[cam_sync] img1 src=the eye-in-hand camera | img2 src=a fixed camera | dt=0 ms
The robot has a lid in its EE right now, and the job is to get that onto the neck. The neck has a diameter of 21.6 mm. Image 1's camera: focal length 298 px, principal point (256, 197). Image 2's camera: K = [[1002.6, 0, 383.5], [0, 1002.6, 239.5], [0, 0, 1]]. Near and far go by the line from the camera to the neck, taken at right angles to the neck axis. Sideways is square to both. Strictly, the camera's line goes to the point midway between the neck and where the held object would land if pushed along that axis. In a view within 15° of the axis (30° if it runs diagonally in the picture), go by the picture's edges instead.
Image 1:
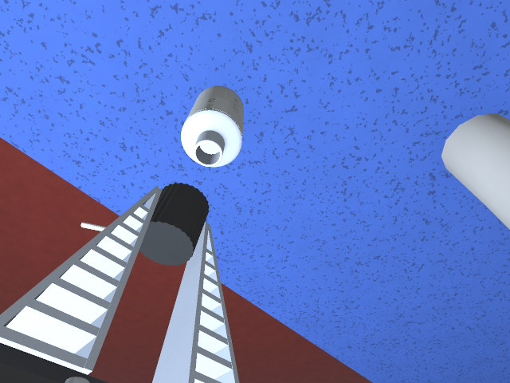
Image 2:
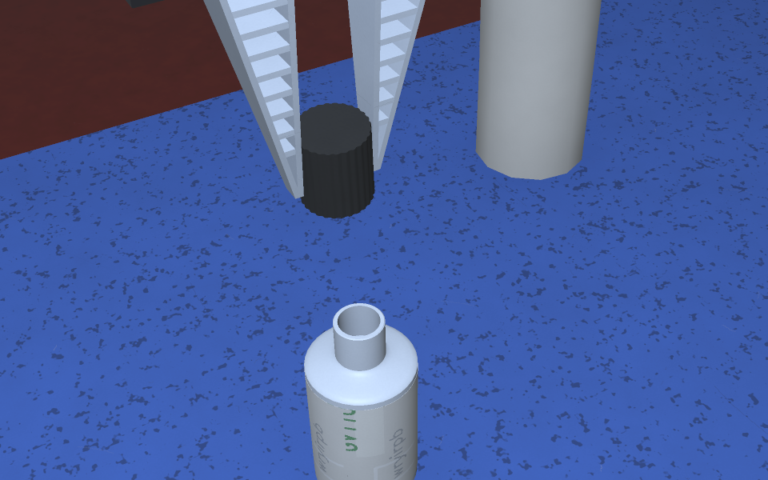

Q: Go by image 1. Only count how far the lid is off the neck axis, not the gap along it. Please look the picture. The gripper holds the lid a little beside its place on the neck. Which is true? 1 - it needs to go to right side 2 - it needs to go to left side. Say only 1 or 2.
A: 1
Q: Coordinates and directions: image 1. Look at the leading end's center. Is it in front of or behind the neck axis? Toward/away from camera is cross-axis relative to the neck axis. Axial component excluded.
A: In front
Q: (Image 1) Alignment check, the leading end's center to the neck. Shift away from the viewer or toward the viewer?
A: Away
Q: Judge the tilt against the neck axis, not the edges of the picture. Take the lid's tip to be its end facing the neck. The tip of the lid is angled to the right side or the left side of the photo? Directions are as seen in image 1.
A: It is angled to the right side.
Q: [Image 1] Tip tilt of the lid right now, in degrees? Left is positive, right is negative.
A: -6°
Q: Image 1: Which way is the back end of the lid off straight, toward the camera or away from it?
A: Away from the camera, by 3°.
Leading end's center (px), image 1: (183, 204)
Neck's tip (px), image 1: (207, 154)
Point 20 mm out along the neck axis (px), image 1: (204, 167)
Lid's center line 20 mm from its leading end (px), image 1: (171, 229)
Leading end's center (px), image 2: (337, 191)
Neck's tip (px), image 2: (358, 320)
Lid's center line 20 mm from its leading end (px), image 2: (333, 150)
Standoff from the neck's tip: 69.0 mm
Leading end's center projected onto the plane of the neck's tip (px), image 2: (345, 325)
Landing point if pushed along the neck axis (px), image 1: (201, 148)
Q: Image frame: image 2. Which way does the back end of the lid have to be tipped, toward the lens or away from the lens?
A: Away from the lens
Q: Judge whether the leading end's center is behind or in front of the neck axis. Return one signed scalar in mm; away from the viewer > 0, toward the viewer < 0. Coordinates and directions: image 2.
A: -2.3
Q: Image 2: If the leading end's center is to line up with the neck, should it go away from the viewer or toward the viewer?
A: Away
